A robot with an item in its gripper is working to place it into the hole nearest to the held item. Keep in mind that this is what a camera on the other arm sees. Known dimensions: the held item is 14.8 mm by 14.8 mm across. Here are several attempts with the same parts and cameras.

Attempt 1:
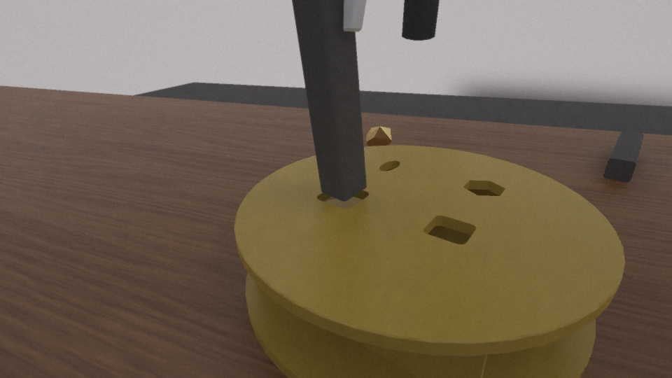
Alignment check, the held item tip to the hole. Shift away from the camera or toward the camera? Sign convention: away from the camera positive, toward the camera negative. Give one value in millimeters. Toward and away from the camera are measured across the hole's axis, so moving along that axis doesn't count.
-1

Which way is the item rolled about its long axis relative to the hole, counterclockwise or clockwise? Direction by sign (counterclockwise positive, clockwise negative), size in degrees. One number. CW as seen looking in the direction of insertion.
-8

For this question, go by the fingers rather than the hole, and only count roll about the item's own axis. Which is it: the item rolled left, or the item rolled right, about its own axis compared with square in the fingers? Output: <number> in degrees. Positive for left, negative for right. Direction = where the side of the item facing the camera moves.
8
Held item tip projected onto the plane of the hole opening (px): (344, 195)

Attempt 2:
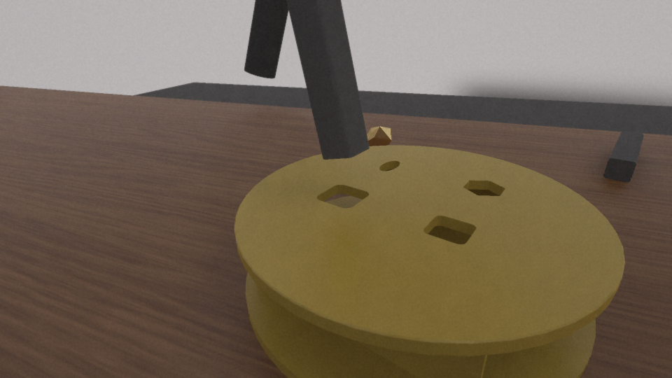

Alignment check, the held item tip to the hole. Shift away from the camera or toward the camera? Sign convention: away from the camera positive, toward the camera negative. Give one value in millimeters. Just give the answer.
0

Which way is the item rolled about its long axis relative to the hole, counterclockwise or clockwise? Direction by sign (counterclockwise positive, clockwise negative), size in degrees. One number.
1
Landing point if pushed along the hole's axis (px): (346, 195)

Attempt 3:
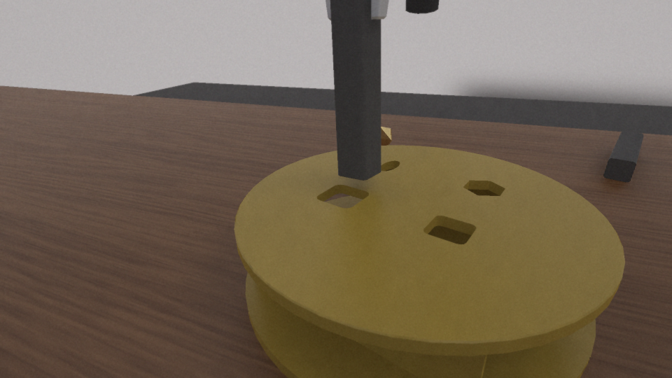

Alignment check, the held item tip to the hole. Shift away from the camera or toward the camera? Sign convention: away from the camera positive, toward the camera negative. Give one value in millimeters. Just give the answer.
-10

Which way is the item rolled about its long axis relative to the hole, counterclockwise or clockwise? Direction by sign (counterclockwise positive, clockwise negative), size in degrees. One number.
1
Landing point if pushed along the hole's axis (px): (359, 185)

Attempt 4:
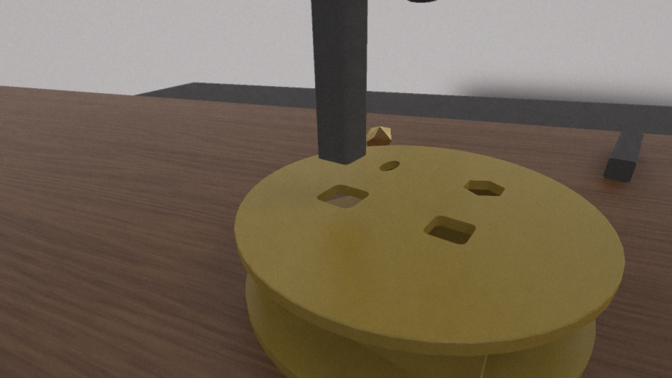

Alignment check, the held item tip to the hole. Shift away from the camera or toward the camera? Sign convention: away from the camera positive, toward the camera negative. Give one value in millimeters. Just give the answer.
0

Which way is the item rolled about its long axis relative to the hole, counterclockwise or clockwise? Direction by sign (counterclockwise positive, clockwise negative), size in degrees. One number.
0
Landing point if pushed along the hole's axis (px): (343, 195)

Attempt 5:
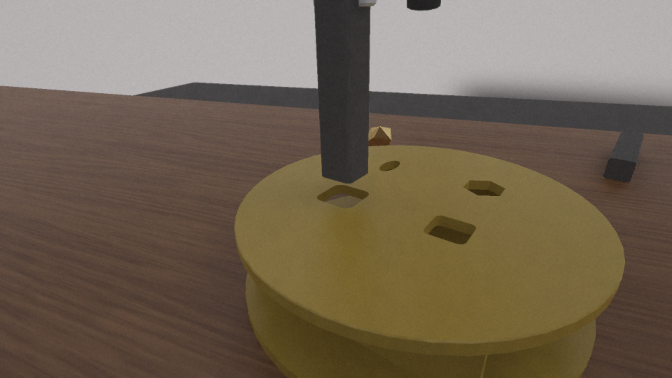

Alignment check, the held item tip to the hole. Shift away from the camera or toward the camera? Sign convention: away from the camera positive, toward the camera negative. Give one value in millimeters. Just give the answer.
0

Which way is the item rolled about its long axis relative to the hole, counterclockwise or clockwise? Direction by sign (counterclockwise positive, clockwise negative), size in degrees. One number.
0
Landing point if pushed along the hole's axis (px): (345, 195)

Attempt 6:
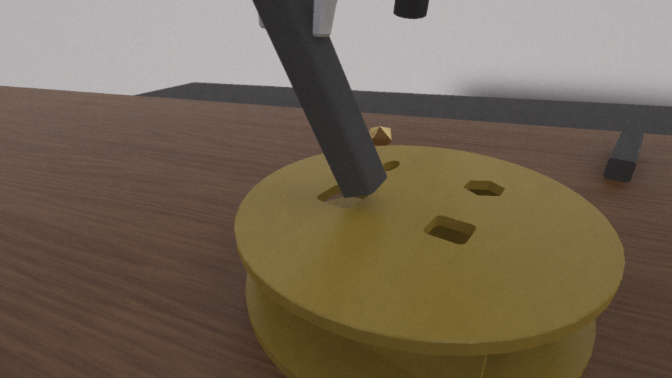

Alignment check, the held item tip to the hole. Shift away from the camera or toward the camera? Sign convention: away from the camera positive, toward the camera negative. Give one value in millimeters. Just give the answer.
6

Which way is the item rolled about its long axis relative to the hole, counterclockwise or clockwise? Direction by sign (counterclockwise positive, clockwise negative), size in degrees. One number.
3

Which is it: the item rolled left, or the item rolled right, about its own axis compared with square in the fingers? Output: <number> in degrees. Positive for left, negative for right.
-6
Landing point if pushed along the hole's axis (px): (365, 202)

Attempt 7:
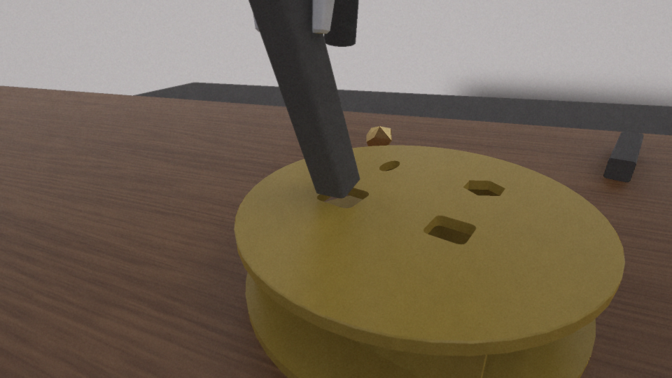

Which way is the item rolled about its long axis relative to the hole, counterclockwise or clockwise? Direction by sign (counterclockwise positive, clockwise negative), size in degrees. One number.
2

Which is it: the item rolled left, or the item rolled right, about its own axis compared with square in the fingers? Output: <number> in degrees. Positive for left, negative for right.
10
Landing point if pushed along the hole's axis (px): (338, 195)

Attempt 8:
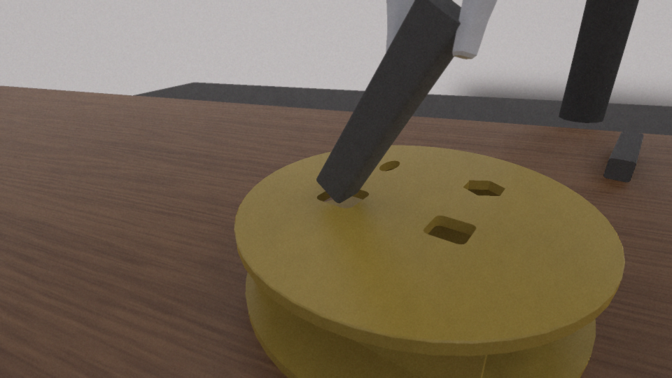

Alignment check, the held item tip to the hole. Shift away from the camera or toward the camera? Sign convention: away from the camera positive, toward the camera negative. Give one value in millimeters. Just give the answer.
-1

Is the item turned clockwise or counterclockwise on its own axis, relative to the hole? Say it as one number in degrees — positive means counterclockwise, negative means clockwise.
-3

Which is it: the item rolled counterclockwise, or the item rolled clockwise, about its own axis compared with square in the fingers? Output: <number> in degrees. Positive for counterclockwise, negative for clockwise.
26
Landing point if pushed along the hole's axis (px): (337, 194)
